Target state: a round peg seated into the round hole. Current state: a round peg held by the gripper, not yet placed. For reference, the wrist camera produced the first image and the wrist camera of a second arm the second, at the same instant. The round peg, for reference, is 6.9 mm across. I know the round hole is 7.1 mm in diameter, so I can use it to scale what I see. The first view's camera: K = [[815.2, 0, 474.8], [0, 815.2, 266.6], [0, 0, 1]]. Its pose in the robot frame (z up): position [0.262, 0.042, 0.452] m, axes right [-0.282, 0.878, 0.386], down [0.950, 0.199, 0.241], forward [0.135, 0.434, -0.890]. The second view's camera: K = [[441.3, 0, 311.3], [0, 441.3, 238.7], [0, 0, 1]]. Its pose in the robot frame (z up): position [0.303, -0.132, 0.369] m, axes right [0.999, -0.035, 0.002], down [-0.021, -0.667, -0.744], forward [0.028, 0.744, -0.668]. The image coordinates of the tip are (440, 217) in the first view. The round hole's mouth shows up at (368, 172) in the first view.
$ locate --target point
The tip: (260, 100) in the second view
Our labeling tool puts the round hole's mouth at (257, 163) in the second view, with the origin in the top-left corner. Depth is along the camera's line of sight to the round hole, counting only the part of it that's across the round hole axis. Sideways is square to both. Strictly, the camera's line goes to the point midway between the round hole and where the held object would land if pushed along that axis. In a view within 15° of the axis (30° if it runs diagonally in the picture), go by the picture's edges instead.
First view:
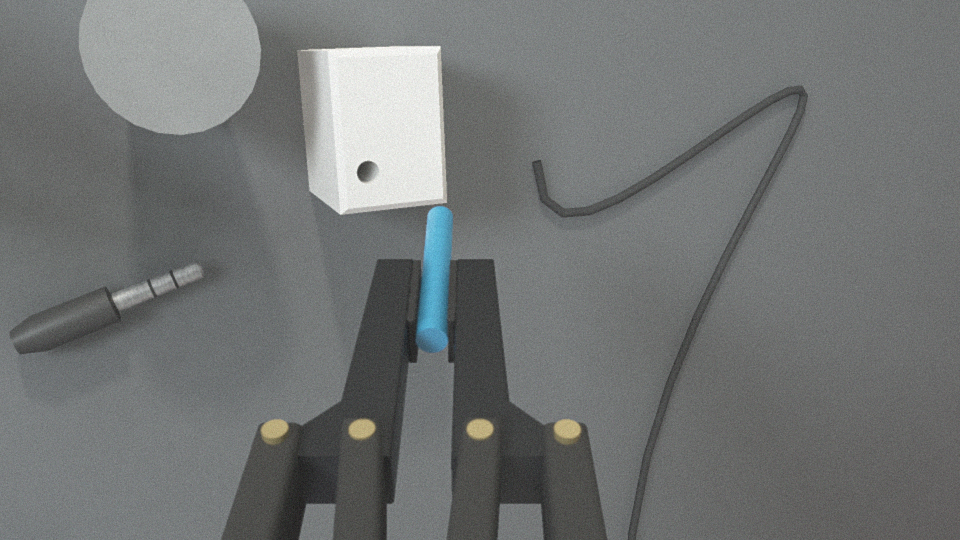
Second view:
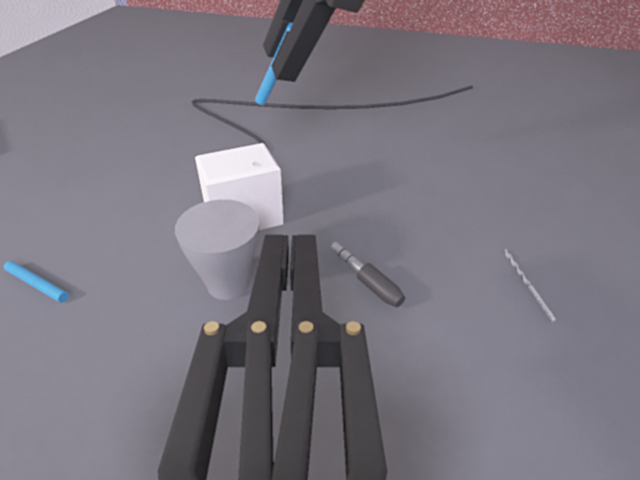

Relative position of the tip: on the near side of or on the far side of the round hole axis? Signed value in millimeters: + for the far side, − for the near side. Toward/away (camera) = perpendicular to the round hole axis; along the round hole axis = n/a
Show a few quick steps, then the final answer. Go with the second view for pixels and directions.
The second view: tip at (260, 100), round hole at (257, 163)
The first view: tip at (440, 217), round hole at (368, 172)
Let g be the gap along the axis, d the offset away from the second view's camera, and s the offset to the right in the second view
s ≈ 5.3 mm
In the second view it looks 37.6 mm out along the axis: 0.85 g + 0.53 d - 0.01 s = 37.6
In the first view it looks 22.3 mm out along the axis: 0.3 g + 0.91 d + 0.28 s = 22.3
Solving: g = 37.8 mm, d = 10.4 mm
So: +10.4
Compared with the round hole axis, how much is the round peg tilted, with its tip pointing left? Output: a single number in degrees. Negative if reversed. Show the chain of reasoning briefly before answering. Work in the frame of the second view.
Tip at (260, 100)
10 mm back along its center line: (266, 88)
If it were straight, that would be at (259, 84)
The difference has a component of 6.6 px right
At about 1.69 px/mm, that's 6.6 / 1.69 = 3.9 mm
Its tail end leans asin(3.9 / 10) = 23° that way, so its tip points left
So: +23
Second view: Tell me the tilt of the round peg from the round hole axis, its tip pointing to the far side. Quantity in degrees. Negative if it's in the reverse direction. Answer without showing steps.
+18
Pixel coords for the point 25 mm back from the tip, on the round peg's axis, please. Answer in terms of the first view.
(436, 269)
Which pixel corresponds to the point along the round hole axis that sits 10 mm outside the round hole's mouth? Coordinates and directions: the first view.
(377, 177)
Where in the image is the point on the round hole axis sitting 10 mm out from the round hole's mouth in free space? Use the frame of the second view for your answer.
(256, 150)
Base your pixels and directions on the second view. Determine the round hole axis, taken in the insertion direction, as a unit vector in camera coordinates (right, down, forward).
[0.00, 0.74, 0.67]
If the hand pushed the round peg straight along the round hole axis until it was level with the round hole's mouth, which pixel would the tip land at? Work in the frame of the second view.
(264, 154)
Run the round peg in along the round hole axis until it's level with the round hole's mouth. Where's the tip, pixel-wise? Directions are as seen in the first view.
(397, 194)
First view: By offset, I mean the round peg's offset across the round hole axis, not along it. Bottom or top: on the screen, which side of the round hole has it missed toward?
bottom
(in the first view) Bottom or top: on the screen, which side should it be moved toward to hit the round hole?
top
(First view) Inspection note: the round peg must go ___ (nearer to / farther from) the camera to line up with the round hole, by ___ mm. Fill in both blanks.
Nearer to, 11.6 mm
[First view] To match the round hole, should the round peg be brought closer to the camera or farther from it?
Closer
